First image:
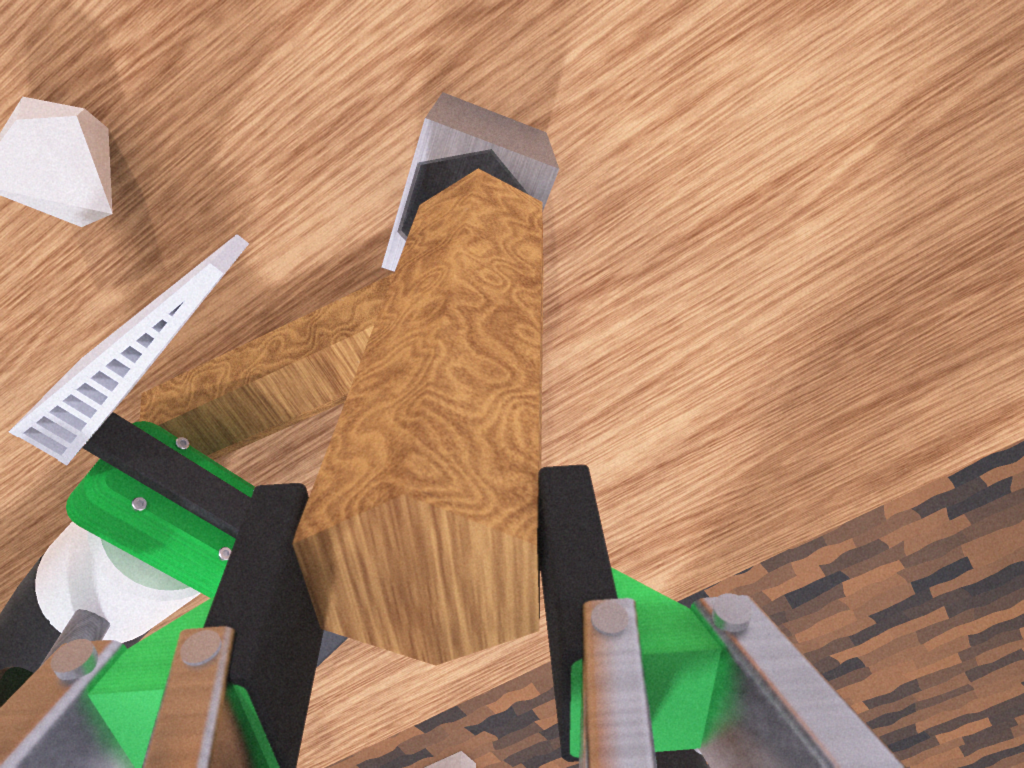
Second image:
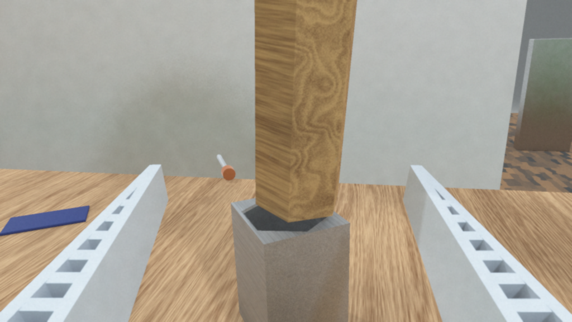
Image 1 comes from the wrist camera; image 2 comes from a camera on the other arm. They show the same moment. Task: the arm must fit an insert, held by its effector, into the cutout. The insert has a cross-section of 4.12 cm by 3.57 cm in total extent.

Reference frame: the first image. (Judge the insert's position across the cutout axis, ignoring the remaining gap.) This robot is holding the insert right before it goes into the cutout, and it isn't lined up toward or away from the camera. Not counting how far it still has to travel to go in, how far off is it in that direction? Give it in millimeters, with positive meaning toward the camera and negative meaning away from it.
-2.6 mm
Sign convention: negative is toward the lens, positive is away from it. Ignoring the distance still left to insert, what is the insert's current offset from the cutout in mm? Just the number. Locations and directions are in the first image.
2.6
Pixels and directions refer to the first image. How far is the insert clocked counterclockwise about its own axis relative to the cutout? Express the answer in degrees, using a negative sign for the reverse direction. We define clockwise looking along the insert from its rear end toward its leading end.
22
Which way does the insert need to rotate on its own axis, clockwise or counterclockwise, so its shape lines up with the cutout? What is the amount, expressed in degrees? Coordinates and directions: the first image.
22 degrees clockwise
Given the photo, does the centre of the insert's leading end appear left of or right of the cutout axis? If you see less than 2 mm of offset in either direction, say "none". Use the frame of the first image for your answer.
right
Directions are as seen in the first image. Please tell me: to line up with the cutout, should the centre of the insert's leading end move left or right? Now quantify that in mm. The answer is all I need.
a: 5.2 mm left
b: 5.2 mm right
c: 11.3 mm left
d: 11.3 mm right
a
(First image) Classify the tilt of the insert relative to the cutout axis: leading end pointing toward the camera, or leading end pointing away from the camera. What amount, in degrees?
8 degrees toward
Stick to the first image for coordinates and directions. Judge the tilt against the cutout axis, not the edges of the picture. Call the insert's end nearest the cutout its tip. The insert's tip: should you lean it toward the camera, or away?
away
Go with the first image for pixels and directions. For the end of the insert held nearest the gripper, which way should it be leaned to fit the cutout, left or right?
right
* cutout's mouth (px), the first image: (467, 219)
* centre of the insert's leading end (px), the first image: (483, 236)
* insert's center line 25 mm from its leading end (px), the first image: (476, 276)
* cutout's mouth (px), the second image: (286, 212)
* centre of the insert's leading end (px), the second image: (297, 198)
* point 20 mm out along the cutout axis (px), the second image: (284, 172)
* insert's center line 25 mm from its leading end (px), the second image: (300, 150)
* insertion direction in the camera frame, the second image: [0.03, 0.95, 0.30]
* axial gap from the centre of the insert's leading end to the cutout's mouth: 6.5 mm
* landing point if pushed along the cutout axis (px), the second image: (298, 211)
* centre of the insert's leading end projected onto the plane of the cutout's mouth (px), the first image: (483, 230)
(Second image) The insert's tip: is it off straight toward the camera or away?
Away, by 8°.
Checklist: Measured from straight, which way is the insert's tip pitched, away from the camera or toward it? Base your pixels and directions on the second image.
The tip is pitched 8° away from the camera.
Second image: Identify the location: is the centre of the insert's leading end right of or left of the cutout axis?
right
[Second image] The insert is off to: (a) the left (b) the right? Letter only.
b
